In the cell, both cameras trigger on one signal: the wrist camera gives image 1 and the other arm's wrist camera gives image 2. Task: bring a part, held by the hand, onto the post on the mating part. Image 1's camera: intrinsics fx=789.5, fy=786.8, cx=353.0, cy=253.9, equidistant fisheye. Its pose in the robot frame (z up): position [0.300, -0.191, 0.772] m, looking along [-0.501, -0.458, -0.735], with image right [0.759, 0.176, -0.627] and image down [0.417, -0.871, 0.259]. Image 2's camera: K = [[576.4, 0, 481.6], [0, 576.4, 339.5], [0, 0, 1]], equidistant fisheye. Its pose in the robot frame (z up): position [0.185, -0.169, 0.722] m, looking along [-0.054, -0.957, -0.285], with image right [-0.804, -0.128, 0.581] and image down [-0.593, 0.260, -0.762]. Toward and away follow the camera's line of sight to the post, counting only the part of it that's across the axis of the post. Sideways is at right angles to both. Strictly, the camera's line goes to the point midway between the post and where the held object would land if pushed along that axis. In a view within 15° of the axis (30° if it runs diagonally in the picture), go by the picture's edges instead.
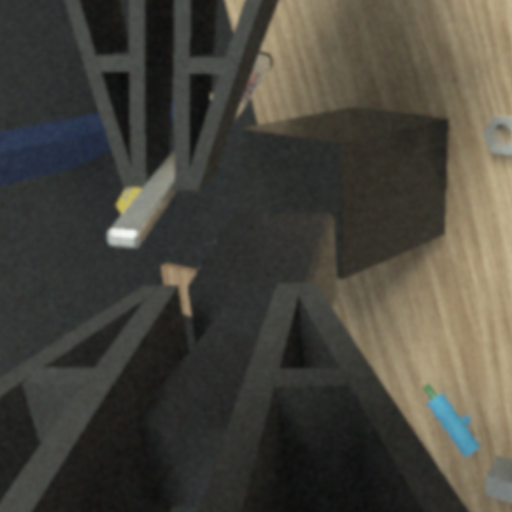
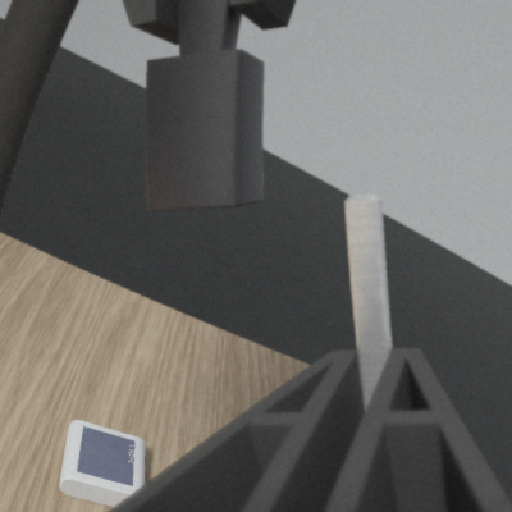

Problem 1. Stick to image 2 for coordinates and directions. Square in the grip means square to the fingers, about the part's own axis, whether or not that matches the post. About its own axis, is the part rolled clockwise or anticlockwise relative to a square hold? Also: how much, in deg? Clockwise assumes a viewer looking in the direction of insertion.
0.0°
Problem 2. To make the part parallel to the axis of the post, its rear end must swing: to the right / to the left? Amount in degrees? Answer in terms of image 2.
left, 3.5°
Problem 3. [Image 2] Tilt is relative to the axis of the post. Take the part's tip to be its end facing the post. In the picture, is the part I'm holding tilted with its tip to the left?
Yes
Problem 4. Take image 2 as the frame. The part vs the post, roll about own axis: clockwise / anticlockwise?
anticlockwise
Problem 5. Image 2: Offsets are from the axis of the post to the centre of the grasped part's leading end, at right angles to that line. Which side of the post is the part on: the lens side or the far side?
the far side
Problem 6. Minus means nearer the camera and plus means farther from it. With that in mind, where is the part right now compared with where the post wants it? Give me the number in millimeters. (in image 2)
+9.3 mm
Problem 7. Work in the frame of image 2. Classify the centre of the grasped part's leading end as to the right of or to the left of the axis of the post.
left
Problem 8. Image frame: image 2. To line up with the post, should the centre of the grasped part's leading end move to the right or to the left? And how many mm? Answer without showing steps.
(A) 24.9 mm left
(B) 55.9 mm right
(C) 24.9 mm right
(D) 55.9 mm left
C
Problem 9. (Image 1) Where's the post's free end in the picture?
[122, 240]
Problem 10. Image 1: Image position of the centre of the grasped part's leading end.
[283, 253]
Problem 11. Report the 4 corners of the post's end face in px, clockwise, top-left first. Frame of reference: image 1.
[110, 235], [134, 237], [134, 246], [111, 244]
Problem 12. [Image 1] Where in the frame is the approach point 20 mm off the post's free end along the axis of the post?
[82, 297]
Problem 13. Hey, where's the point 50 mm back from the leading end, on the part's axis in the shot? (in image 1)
[203, 456]
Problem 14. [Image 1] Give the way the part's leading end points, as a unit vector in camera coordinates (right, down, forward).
[0.09, -0.42, 0.90]
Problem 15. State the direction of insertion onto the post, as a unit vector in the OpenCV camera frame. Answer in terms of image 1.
[0.03, -0.41, 0.91]
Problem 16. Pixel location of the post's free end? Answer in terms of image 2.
[362, 195]
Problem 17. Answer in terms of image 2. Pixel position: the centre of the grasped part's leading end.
[207, 205]
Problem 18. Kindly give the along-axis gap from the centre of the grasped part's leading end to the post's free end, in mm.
0.7 mm
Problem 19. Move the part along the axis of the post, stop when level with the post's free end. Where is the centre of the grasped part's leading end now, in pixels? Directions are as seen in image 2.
[207, 209]
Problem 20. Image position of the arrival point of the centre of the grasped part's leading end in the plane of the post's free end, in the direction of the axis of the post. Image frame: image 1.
[284, 251]
